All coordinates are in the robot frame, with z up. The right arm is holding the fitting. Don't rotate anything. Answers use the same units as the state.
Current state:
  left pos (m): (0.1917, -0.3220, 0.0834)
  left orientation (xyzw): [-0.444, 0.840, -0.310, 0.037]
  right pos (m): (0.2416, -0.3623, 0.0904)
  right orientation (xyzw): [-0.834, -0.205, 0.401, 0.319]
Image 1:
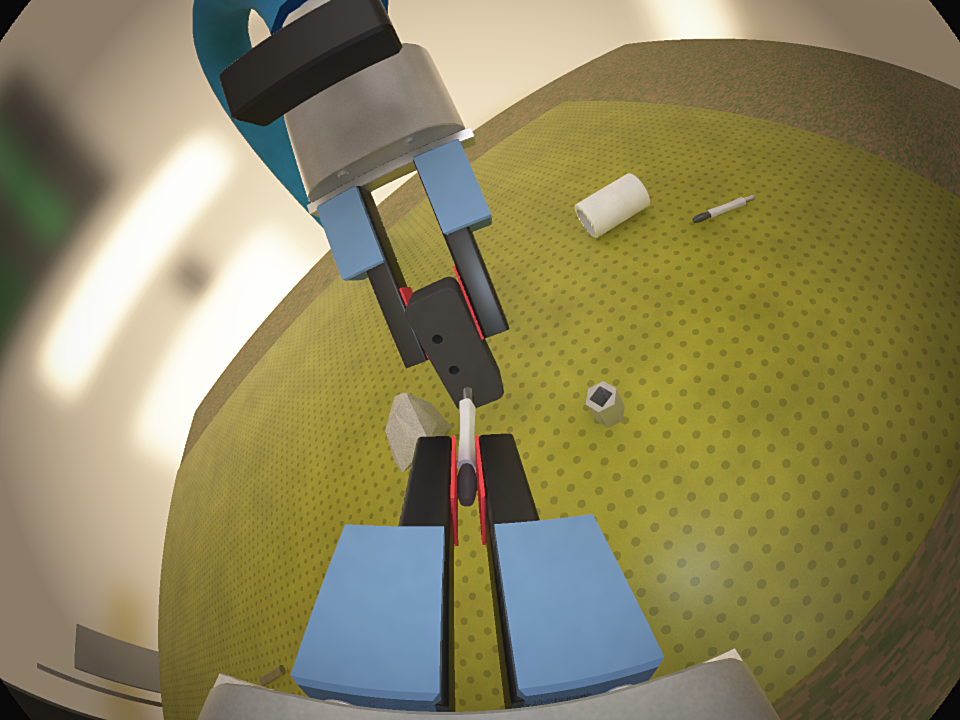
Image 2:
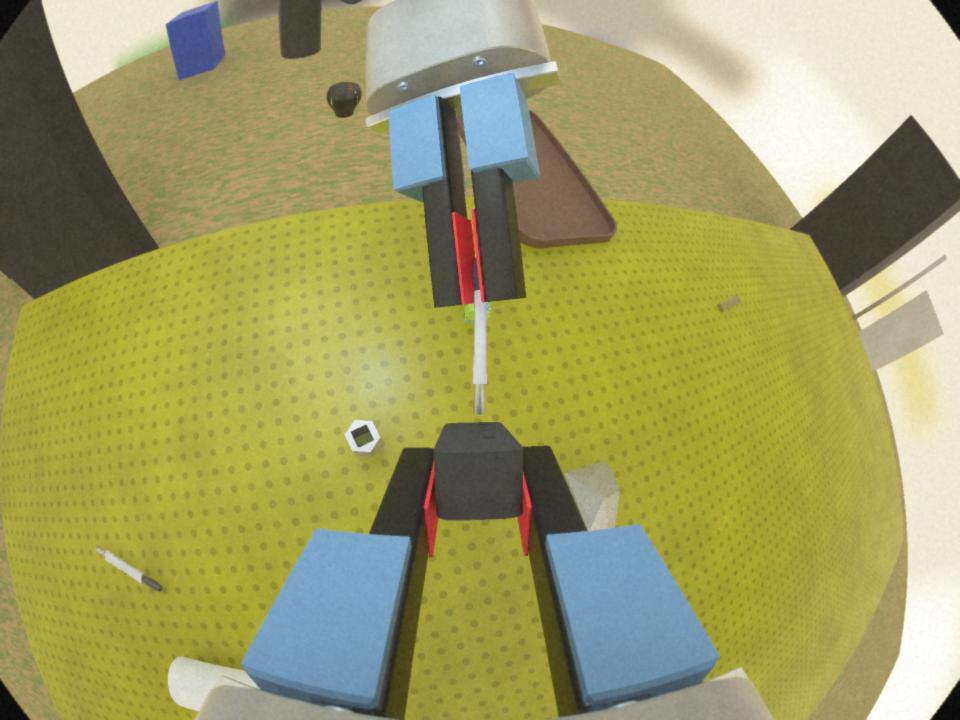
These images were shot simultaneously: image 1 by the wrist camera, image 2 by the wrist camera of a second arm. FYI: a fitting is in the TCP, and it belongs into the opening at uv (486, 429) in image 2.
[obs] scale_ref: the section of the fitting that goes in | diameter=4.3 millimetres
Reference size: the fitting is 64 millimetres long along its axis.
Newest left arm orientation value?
[-0.444, 0.840, -0.310, 0.037]
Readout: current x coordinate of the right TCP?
0.2416 m
